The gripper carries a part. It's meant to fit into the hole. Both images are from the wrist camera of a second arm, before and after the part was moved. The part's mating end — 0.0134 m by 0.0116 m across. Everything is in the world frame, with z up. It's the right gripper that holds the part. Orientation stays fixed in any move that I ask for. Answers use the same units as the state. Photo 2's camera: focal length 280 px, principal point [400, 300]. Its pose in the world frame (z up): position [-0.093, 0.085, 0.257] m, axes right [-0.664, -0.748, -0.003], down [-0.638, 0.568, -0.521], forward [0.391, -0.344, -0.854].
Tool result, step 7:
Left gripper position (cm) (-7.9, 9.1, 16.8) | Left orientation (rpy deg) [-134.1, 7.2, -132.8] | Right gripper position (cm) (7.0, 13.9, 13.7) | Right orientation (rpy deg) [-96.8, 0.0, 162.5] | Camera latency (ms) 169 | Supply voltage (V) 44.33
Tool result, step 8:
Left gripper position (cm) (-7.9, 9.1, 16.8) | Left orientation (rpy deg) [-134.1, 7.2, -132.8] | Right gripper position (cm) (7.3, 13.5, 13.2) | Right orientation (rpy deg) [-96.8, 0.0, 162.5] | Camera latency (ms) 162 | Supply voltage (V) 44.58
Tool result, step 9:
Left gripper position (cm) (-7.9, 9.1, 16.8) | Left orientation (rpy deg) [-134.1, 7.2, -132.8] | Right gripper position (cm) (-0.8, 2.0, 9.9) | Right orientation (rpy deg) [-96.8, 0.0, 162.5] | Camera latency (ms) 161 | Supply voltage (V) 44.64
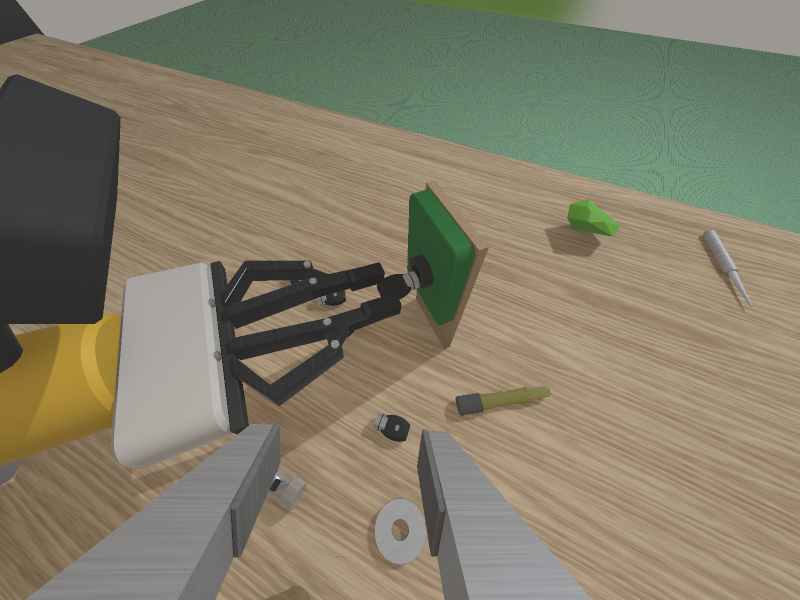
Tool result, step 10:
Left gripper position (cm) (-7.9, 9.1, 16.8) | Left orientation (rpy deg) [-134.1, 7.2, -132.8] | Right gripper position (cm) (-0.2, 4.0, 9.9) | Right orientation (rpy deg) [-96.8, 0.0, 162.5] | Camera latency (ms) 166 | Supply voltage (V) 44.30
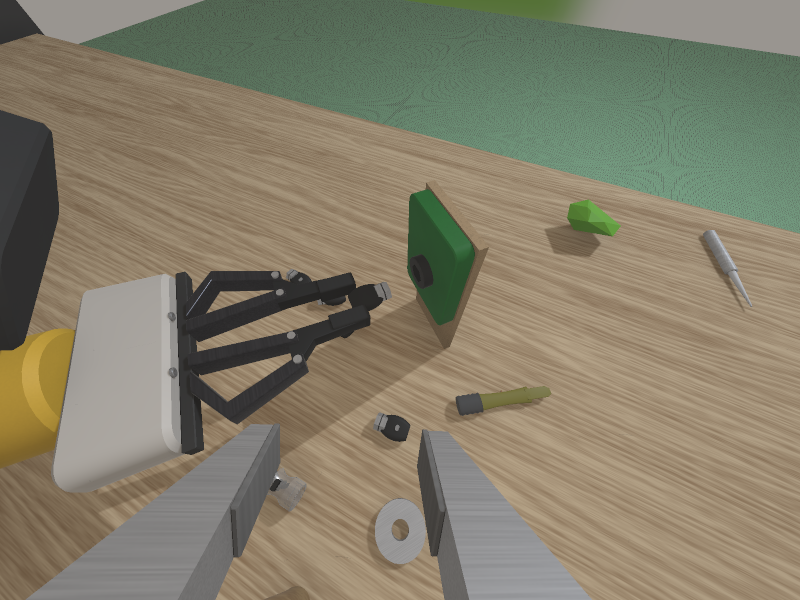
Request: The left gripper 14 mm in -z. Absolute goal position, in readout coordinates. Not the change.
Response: (-7.9, 9.1, 15.4)

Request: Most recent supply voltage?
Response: 44.30 V
